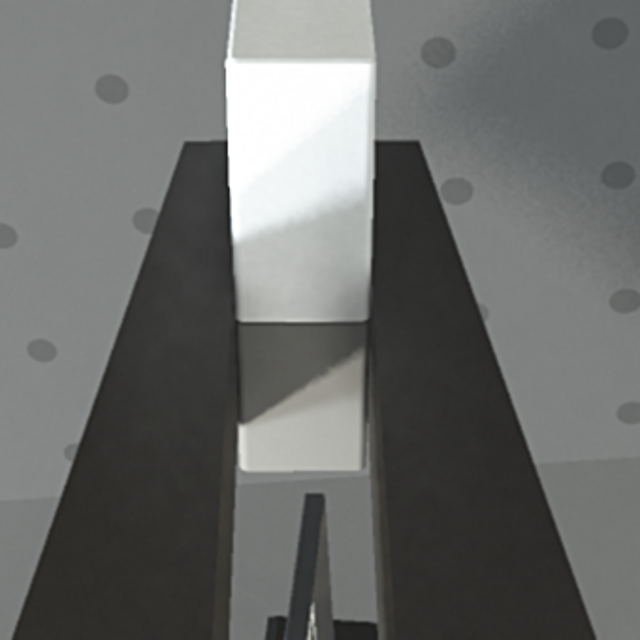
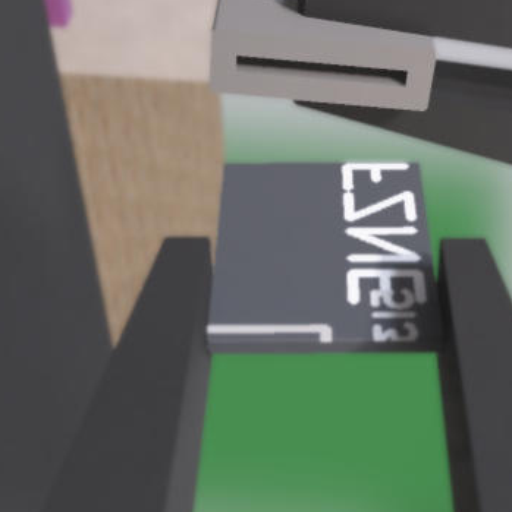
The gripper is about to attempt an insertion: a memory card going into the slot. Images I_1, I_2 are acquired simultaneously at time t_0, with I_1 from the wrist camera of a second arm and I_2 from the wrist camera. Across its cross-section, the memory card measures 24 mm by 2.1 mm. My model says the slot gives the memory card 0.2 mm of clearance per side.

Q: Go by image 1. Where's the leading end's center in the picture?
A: [303, 575]

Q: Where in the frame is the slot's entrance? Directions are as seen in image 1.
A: [302, 349]

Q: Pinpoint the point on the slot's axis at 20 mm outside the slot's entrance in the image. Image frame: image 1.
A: [303, 523]

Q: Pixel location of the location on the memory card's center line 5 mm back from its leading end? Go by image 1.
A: [306, 613]

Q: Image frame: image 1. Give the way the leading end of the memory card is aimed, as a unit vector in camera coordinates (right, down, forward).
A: [-0.06, -0.88, -0.48]

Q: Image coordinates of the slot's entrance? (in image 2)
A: [321, 71]

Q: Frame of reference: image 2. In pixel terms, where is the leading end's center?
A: [321, 168]

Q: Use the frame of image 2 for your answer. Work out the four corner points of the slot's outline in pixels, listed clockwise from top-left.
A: [236, 55], [407, 70], [405, 86], [235, 71]

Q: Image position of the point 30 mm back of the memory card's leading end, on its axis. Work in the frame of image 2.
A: [325, 334]

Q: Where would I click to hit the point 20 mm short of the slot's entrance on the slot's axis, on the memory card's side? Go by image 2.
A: [321, 141]

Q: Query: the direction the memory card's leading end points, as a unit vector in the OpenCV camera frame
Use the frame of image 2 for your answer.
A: [-0.01, -0.63, 0.77]

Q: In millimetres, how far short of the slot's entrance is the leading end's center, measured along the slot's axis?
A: 26.5 mm

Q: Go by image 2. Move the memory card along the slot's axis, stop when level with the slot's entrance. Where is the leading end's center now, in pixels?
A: [321, 71]

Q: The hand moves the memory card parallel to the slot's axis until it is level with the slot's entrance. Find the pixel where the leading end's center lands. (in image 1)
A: [303, 349]

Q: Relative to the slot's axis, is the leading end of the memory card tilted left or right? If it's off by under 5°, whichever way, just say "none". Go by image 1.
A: none

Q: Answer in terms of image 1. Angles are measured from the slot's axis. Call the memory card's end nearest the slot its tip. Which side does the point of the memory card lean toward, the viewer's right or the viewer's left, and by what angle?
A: The viewer's left, 3°

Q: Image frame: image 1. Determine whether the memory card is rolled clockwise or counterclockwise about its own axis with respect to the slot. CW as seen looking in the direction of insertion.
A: Counterclockwise

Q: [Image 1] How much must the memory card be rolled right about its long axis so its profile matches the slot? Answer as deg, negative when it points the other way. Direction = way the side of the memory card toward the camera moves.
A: 5

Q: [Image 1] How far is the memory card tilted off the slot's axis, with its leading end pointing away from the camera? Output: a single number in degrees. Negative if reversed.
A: 1

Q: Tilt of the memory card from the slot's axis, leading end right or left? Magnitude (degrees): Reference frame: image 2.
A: Left, 1°
